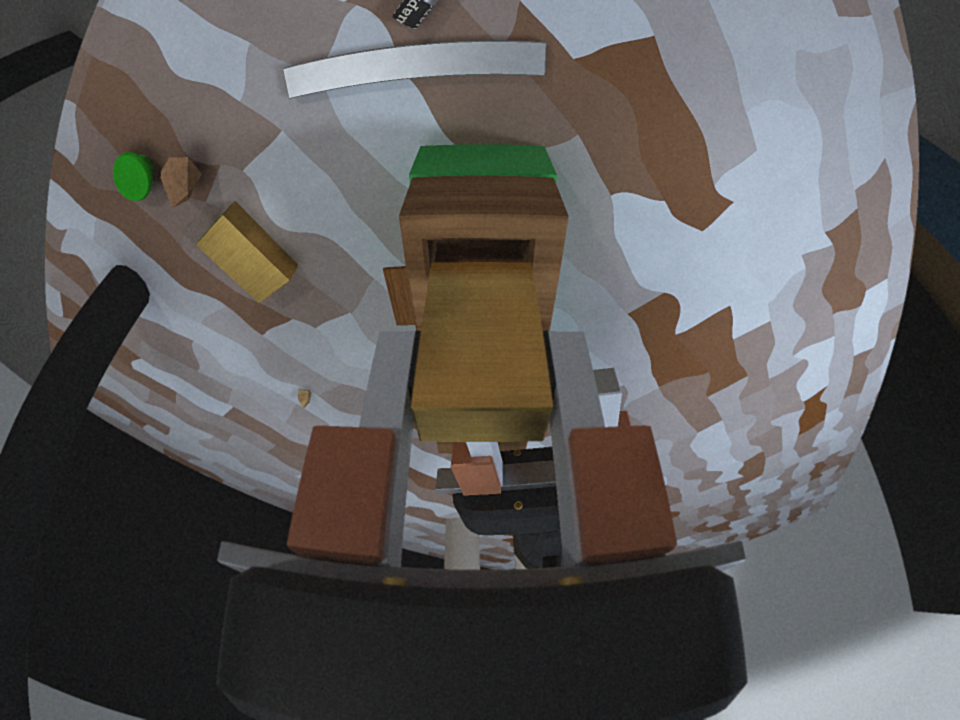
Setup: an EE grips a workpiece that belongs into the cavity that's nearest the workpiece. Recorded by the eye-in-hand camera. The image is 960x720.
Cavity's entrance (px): [478, 263]
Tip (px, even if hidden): [481, 280]
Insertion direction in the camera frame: [0.00, -0.76, 0.64]
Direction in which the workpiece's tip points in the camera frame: [0.00, -0.76, 0.64]
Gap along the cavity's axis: 10.8 mm
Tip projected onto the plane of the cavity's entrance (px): [481, 264]
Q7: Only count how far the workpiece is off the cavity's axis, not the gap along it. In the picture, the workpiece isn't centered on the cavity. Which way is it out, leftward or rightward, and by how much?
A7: Rightward, 1.1 mm
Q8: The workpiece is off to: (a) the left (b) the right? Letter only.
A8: b
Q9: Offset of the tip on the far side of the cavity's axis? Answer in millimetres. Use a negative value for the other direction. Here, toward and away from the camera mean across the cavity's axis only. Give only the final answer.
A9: 0.4
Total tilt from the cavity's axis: 0 deg
